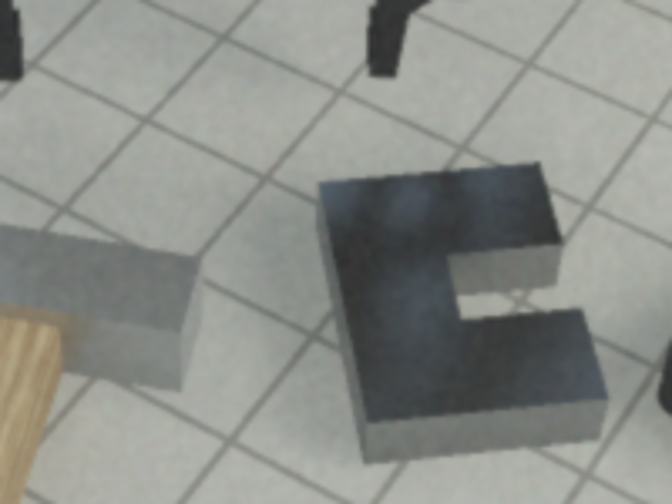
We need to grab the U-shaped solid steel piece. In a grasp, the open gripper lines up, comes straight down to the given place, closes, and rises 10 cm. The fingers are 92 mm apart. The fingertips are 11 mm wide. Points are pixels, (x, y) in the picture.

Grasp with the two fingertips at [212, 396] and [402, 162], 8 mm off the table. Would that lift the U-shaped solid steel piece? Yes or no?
No
